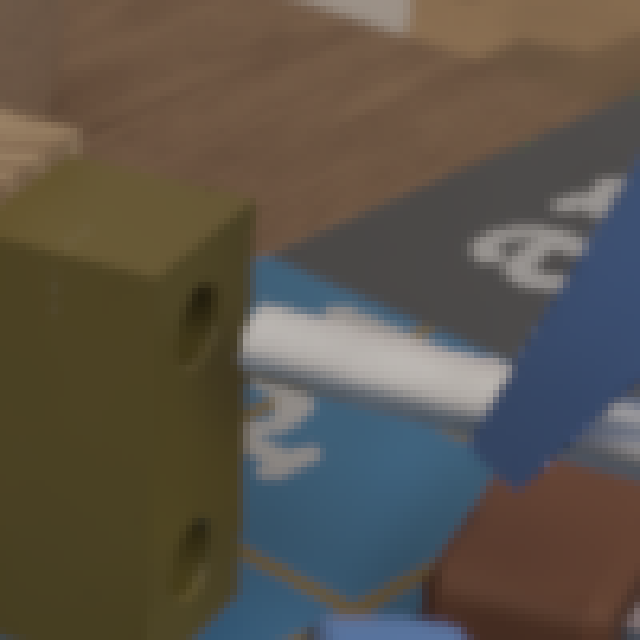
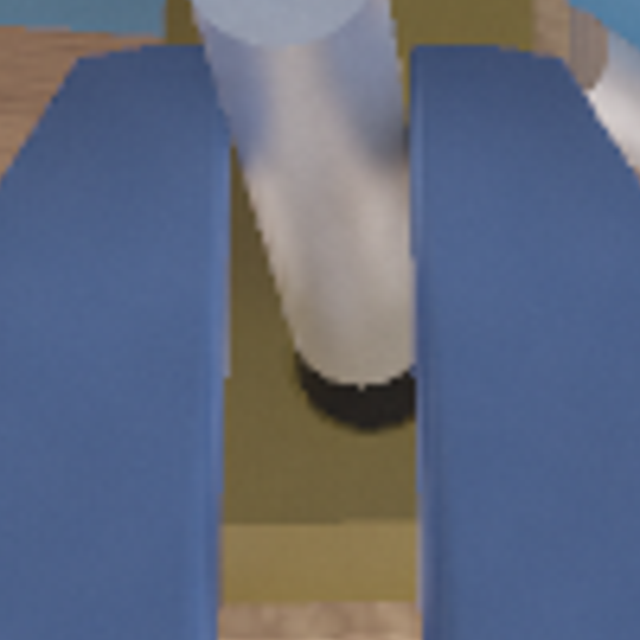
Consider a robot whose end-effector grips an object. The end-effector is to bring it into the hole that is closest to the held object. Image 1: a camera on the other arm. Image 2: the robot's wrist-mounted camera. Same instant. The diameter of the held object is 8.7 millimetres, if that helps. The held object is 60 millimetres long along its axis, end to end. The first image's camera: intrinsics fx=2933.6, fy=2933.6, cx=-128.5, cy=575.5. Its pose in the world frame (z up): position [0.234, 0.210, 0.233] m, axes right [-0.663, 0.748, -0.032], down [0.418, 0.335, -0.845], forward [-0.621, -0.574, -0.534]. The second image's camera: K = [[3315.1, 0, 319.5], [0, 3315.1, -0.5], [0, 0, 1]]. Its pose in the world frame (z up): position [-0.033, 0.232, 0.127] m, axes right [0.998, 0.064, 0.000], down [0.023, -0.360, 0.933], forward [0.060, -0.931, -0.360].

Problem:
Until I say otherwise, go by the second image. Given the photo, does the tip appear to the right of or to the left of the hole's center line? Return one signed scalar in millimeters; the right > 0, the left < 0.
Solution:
0
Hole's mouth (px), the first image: (199, 326)
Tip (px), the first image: (258, 342)
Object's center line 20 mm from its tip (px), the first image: (418, 383)
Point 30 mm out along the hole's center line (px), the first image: (436, 388)
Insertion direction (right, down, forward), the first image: [-0.83, -0.28, 0.48]
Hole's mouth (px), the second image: (369, 349)
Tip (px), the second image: (362, 314)
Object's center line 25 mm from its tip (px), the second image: (334, 191)
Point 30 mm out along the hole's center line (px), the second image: (337, 204)
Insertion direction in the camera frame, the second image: [0.07, 0.36, 0.93]
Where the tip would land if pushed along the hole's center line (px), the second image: (369, 348)
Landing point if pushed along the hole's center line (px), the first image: (199, 326)
